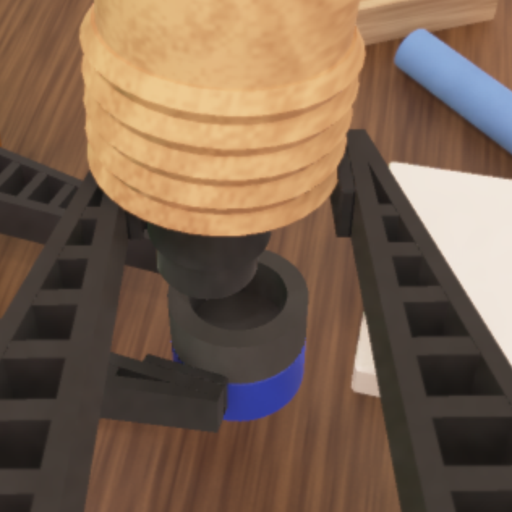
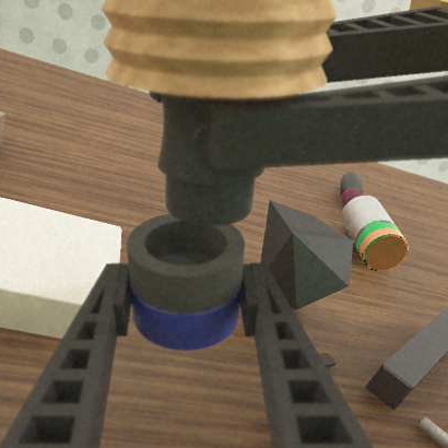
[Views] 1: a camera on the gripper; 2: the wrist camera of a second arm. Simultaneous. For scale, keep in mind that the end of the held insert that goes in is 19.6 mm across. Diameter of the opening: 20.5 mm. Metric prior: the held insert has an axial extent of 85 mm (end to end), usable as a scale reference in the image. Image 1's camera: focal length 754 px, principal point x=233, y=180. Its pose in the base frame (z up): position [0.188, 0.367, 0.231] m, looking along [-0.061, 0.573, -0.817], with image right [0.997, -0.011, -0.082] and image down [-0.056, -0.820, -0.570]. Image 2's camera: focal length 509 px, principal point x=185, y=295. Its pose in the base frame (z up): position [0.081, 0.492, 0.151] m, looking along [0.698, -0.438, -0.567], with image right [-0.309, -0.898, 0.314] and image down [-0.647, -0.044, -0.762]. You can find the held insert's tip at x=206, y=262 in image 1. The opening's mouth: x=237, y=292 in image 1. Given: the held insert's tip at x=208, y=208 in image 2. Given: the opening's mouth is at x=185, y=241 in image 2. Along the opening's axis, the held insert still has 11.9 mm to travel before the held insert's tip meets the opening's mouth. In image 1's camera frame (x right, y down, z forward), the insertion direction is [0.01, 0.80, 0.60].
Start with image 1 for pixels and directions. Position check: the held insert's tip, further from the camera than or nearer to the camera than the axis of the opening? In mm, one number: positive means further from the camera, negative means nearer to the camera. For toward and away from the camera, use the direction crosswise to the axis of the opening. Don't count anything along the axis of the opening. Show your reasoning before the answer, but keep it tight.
Image 1: leading end at x=206, y=262, opening at x=237, y=292
Image 2: leading end at x=208, y=208, opening at x=185, y=241
Let g be the gap along the axis, d the offset away from image 1's camera, and s the offset to the right in image 1
s ≈ -6.0 mm
In image 1 it looks 5.9 mm out along the axis: 0.7 g + 0.71 d + 0.02 s = 5.9
In image 2 it looks 7.6 mm out along the axis: 0.84 g - 0.19 d + 0.51 s = 7.6
Solving: g = 11.9 mm, d = -3.3 mm
So: -3.3
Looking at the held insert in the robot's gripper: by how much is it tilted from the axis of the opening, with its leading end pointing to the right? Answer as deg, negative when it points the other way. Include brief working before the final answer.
Leading end at x=206, y=262
50 mm back along its center line: x=223, y=35
If it were straight, that would be at x=195, y=26
The difference has a component of 27.7 px to the right
At about 6.54 px/mm, that's 27.7 / 6.54 = 4.2 mm
Its back end leans asin(4.2 / 50) = 5° that way, so its leading end points to the left
So: -5
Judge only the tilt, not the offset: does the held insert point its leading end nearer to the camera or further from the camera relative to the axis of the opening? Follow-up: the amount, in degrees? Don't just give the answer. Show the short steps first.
If it were straight, the held insert would be seen about 47° from end-on
It's seen about 44° from end-on
Its back end leans 47 - 44 = 3° nearer to the camera, so its leading end points further from the camera
So: 3° further
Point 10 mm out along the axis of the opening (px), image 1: x=237, y=257
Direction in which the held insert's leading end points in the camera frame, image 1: [-0.07, 0.76, 0.64]
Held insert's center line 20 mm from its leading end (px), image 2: x=213, y=117
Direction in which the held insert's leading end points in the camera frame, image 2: [-0.02, 0.84, 0.54]
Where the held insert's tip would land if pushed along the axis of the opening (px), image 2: x=207, y=251
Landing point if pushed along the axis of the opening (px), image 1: x=208, y=305
